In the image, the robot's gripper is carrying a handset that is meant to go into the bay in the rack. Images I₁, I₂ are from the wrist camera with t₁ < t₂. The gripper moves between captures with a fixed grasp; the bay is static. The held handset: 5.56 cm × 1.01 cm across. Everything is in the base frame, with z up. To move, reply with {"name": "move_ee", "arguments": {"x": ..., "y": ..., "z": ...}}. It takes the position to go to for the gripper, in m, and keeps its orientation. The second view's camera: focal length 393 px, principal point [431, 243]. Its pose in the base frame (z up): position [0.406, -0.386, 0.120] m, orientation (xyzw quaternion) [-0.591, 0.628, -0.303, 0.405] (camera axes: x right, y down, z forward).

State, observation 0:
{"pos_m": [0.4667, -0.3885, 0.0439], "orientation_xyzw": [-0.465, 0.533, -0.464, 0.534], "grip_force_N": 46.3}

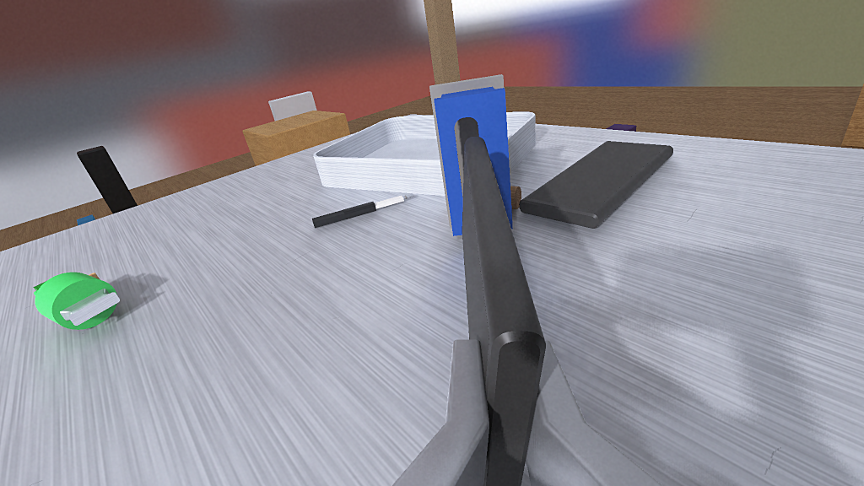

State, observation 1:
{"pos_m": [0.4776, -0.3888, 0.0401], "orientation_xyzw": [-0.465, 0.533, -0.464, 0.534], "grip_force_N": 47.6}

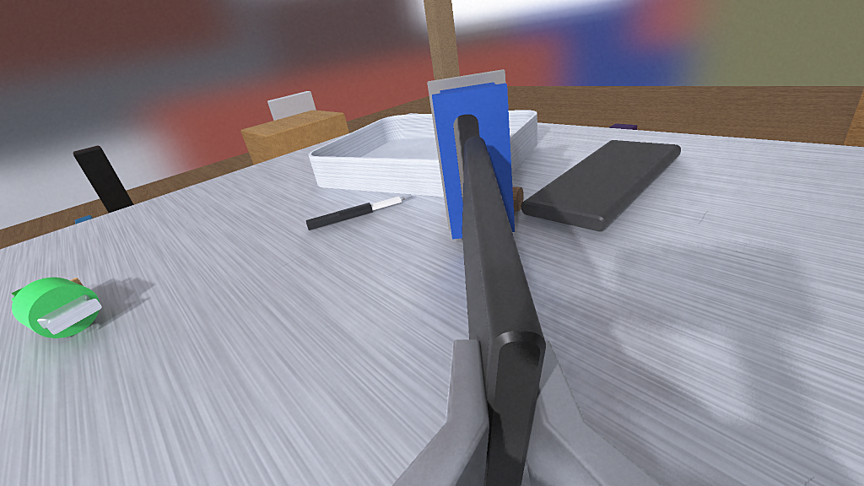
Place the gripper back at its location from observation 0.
{"name": "move_ee", "arguments": {"x": 0.4667, "y": -0.3885, "z": 0.0439}}

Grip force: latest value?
47.6 N
